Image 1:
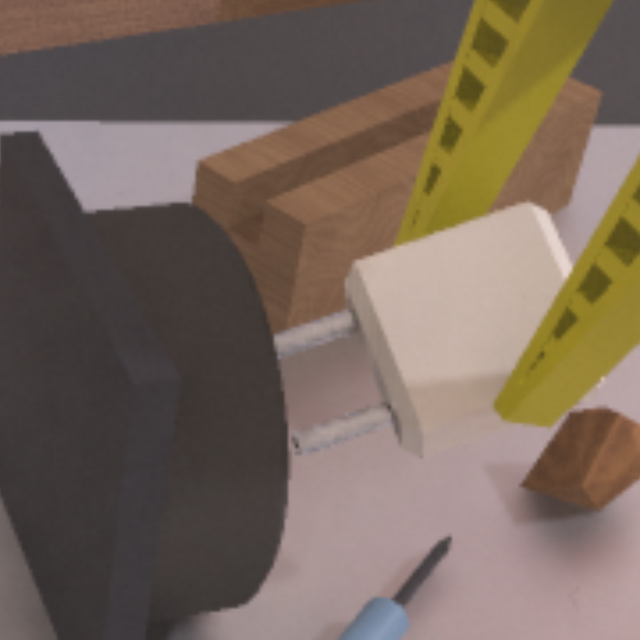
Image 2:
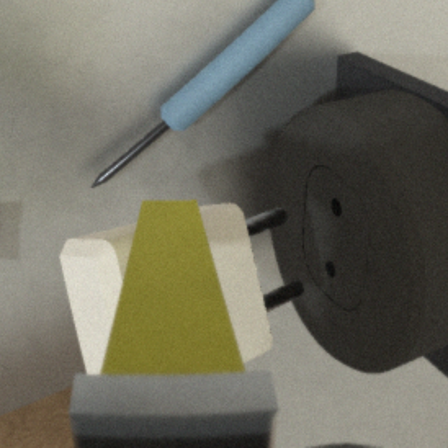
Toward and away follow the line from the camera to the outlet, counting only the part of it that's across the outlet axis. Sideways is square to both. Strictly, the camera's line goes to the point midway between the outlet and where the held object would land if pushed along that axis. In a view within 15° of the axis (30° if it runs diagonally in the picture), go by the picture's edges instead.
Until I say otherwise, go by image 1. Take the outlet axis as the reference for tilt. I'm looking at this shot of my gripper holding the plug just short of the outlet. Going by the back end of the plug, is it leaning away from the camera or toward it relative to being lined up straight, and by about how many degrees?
Toward the camera, 20°
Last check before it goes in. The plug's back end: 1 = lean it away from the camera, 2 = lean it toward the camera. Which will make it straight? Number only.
1
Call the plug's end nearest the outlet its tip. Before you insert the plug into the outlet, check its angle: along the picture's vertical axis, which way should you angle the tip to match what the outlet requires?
Up
